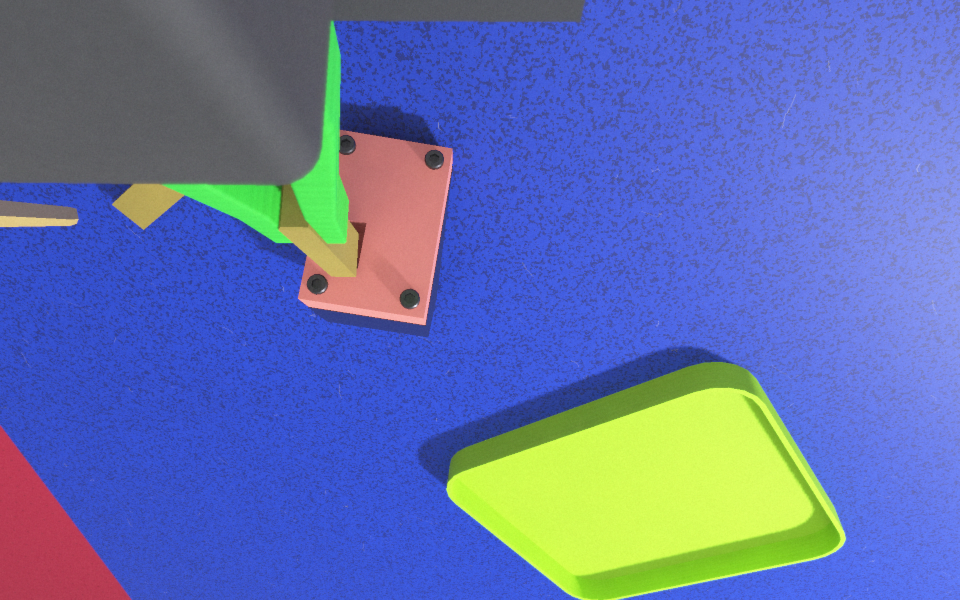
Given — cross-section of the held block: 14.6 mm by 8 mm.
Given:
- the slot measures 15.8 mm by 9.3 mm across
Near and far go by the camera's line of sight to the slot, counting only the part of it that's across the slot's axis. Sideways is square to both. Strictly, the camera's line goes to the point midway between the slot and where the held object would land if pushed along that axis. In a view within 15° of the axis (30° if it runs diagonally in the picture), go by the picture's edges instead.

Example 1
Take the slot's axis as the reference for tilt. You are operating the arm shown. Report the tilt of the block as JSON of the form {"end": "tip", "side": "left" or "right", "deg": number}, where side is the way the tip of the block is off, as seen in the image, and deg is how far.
{"end": "tip", "side": "right", "deg": 3.3}

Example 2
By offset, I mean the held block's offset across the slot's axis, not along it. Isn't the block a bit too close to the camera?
Yes

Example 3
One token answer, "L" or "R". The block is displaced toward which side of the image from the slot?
L

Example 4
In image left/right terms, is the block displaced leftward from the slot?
Yes

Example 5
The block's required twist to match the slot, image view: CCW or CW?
CW

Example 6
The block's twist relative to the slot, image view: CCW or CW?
CCW

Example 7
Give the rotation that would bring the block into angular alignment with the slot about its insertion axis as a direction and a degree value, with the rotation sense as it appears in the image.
clockwise 7.6 deg

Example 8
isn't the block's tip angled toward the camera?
yes

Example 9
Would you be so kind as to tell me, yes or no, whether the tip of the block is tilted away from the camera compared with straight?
No

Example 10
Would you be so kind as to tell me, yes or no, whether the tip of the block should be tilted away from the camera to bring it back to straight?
Yes
